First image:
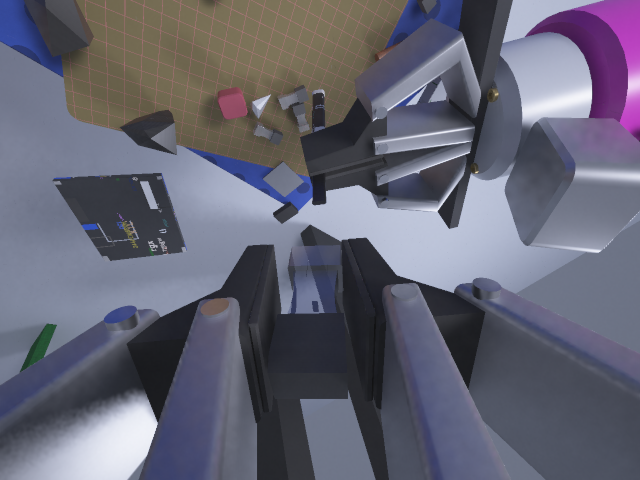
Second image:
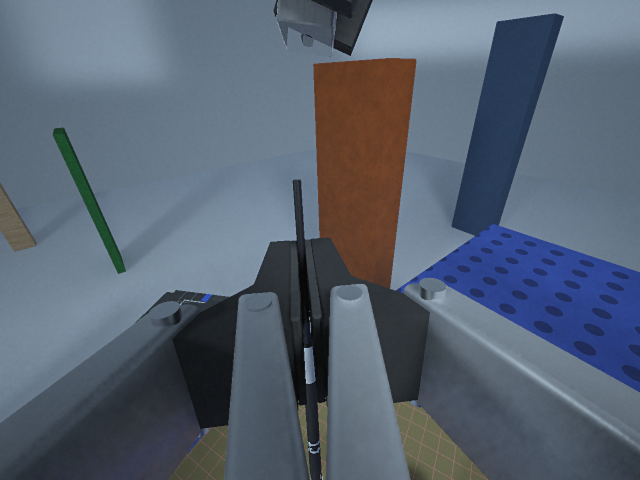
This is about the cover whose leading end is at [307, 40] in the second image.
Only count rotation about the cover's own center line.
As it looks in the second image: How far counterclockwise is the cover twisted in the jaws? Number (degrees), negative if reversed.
-3
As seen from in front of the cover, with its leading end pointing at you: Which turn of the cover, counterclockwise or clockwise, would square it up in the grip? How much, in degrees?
Counterclockwise, 3°
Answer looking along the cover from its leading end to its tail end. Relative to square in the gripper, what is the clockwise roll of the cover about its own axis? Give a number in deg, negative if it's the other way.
3
